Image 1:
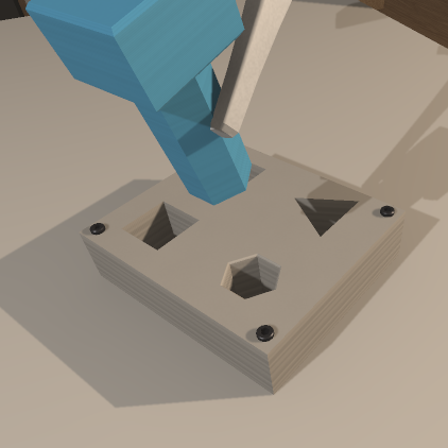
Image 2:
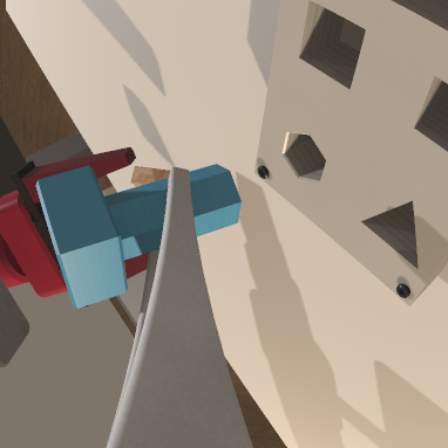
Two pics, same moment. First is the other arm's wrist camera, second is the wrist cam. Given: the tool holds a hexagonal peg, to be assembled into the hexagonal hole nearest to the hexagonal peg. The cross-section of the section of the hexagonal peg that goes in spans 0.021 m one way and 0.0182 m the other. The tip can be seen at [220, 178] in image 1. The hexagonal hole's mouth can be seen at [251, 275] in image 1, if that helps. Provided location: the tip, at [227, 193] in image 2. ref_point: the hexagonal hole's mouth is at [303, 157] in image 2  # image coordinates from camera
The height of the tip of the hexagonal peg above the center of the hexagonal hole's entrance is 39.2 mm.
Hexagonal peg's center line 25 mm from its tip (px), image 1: [187, 111]
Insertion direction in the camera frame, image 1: [0.03, 0.68, 0.74]
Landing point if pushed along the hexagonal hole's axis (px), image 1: [238, 269]
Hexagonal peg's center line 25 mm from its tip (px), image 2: [156, 215]
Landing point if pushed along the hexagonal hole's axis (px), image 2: [305, 145]

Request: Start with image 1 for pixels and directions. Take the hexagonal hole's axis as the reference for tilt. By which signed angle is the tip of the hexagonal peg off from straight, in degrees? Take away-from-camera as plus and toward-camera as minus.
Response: +10°

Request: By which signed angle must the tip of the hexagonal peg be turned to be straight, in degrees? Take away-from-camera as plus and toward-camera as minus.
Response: -10°

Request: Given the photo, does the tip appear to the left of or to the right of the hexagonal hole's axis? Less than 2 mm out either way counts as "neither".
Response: Left
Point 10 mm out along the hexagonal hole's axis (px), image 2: [285, 168]

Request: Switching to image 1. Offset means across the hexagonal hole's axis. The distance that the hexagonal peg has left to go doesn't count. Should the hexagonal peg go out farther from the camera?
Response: No

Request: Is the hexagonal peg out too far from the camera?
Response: Yes
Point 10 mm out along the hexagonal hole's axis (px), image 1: [247, 255]

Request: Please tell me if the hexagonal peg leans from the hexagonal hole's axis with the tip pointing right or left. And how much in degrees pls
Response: 12° right

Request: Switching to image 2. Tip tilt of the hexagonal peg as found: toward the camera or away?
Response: As found, the tip is tilted 8° toward the camera.

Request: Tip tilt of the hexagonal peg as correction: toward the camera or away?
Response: As correction, the tip should be tilted 8° away from the camera.
